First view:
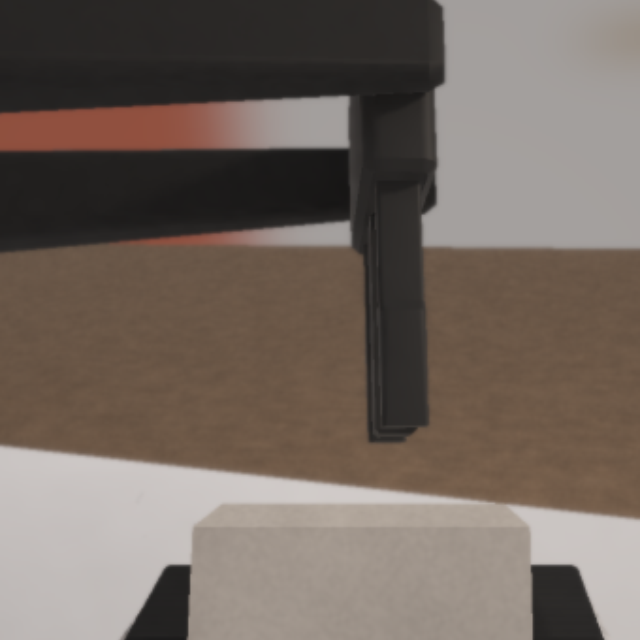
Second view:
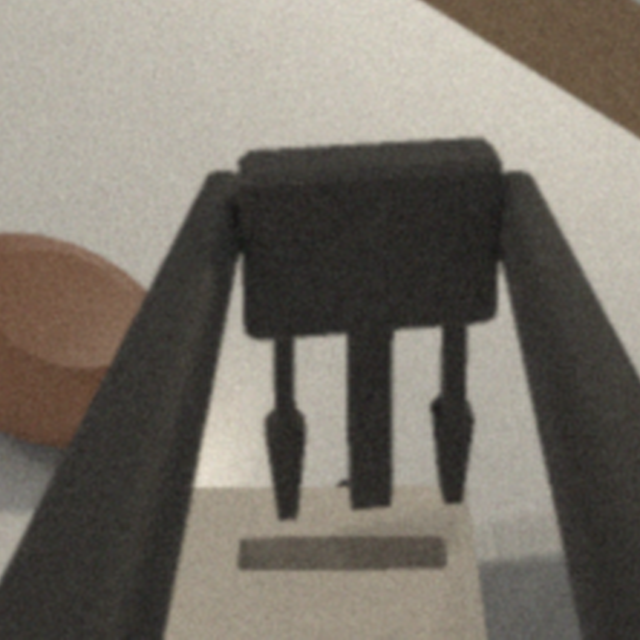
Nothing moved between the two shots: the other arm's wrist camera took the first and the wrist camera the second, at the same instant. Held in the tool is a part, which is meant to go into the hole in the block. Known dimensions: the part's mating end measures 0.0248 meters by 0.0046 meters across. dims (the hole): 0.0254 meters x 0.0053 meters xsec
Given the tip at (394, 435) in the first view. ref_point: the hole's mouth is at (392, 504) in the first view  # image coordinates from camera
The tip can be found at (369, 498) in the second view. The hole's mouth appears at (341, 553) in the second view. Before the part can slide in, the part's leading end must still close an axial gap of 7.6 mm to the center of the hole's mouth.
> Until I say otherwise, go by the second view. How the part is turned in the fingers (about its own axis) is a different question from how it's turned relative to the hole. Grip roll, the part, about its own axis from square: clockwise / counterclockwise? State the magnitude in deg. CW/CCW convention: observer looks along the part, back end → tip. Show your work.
Across its tip, its midline runs from (276, 506) to (460, 489)
Square in the fingers, that would run from (276, 498) to (461, 498)
So it's rolled about 7° counterclockwise
Answer: Counterclockwise, 7°

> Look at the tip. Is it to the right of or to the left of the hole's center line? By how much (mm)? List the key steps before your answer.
Tip at (369, 498), hole at (341, 553)
Gap along the axis ≈ 7.6 mm
Pushed straight in, it lands at (369, 550)
Its miss has a component of 28.2 px right
Scale that way ≈ 8.2 px/mm
Offset = 28.2 / 8.2 = 3.4 mm
Answer: Right, 3.4 mm

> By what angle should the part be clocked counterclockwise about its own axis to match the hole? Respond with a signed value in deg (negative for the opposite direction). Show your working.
Across its tip, its midline runs from (276, 506) to (460, 489)
Matched to the hole, that would run from (276, 498) to (461, 498)
So it's rolled about 7° counterclockwise
Answer: -7

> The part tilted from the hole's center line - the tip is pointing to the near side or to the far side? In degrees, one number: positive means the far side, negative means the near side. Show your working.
If it were straight, the part would be seen about 49° from end-on
It's seen about 47° from end-on
Its back end leans 49 - 47 = 2° to the near side, so its tip points to the far side
Answer: 2

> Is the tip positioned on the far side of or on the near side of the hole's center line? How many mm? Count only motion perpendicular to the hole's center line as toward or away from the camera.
Far side, 0.3 mm
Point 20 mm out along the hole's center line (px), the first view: (392, 333)
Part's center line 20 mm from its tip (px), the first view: (390, 261)
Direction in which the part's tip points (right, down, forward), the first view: [0.03, 0.99, -0.15]
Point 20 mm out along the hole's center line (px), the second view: (339, 411)
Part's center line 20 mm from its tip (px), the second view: (369, 355)
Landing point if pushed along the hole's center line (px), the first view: (394, 504)
